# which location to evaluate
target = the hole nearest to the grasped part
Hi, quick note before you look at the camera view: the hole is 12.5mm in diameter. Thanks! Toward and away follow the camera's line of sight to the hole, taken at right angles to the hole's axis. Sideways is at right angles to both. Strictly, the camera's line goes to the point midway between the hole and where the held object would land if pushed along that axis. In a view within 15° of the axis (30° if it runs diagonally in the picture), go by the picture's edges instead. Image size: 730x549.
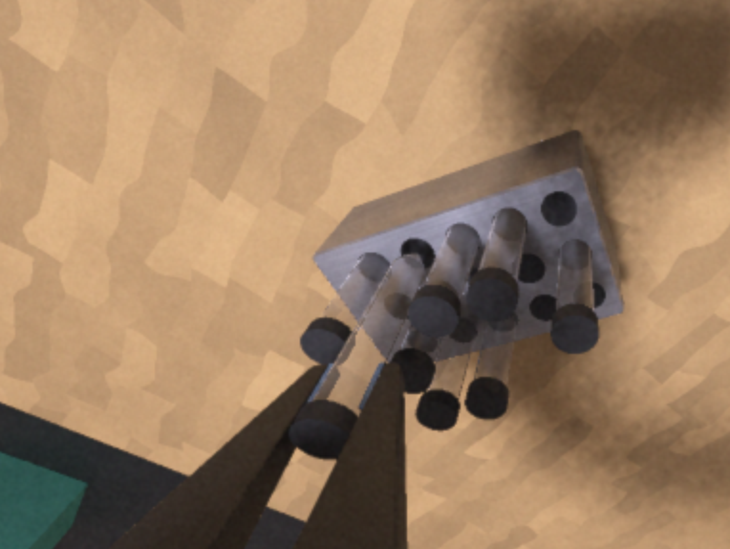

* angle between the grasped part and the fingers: 0 degrees
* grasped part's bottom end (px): [415, 256]
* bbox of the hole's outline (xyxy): [400, 237, 435, 269]
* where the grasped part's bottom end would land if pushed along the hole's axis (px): [417, 254]

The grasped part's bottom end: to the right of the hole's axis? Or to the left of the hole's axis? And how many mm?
left, 0.2 mm

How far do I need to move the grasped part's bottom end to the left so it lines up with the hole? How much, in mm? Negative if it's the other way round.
-0.2

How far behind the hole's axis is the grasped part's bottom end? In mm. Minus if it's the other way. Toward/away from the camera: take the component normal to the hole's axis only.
0.3
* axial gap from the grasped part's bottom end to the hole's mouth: 2.0 mm
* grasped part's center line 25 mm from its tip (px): [396, 293]
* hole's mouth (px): [418, 253]
